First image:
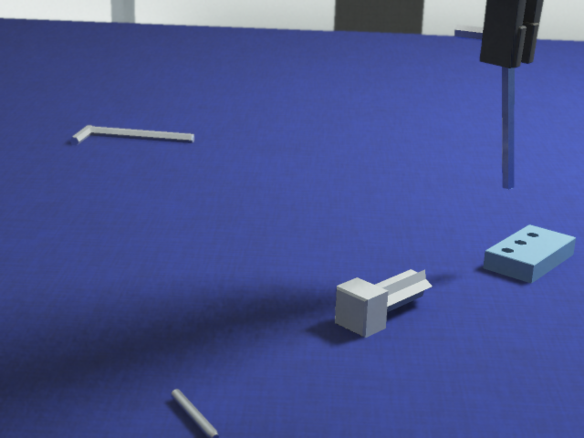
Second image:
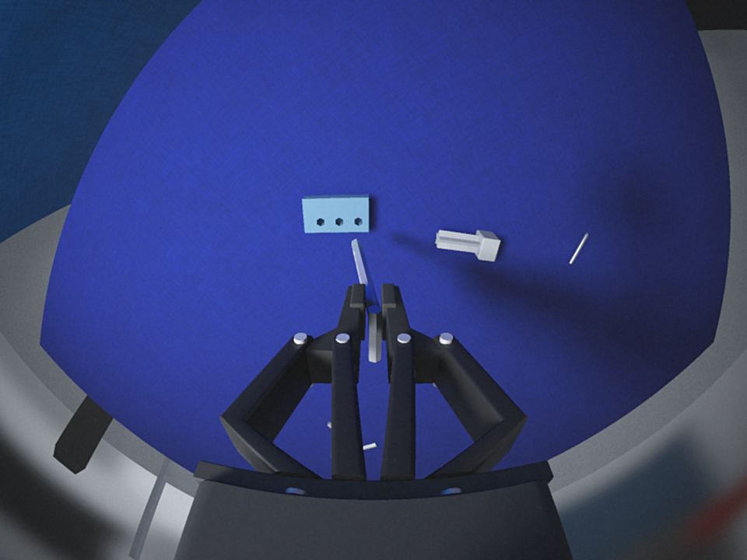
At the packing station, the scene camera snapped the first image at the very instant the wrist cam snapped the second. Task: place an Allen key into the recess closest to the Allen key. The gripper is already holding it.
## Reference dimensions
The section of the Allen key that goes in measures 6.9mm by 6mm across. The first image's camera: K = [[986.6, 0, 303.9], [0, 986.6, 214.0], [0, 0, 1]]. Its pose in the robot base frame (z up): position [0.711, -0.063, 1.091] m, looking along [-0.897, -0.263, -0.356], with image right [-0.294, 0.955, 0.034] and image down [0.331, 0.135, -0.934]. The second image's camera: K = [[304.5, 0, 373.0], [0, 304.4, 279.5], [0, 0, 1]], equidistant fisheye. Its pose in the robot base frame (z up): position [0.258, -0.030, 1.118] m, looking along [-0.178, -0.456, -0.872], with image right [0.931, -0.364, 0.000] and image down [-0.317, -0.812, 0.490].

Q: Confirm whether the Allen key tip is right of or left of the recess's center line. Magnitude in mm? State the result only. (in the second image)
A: Right, 0.6 mm

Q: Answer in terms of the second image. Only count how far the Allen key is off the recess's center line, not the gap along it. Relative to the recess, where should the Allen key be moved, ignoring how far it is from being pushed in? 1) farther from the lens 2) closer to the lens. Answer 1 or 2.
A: 2

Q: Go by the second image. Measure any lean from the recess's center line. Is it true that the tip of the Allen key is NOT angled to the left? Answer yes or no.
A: no
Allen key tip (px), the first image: (508, 186)
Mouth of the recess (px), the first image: (507, 250)
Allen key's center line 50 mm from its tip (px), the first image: (508, 95)
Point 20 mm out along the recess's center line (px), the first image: (511, 214)
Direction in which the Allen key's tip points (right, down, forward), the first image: [0.09, 0.89, 0.44]
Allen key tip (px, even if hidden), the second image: (356, 243)
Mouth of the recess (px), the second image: (358, 221)
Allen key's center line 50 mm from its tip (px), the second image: (366, 281)
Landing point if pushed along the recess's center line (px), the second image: (358, 226)
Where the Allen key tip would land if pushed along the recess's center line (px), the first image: (501, 248)

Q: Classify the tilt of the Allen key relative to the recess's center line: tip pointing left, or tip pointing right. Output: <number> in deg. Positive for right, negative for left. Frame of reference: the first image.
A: 5.8

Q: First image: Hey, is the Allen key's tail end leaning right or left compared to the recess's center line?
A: Left
